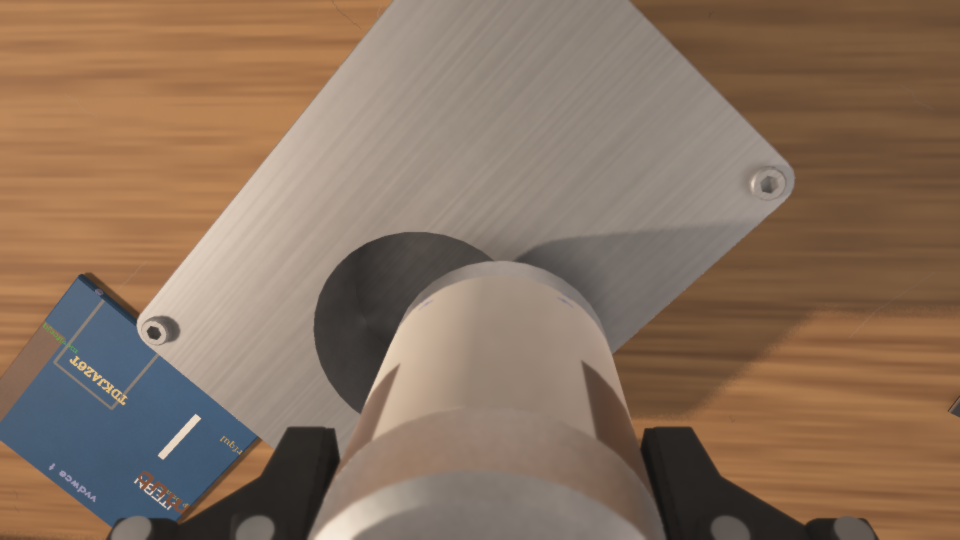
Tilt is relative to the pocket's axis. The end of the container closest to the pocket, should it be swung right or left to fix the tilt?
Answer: It should be swung right.
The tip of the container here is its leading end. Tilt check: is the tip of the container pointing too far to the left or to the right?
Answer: left
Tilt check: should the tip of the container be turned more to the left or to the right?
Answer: right
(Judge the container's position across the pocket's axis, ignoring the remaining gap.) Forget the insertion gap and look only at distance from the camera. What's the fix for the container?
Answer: Move it away from the camera.
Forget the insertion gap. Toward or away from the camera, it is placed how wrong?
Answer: Too much toward the camera
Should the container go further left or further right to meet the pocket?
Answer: left
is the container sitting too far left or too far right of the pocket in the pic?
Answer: too far right
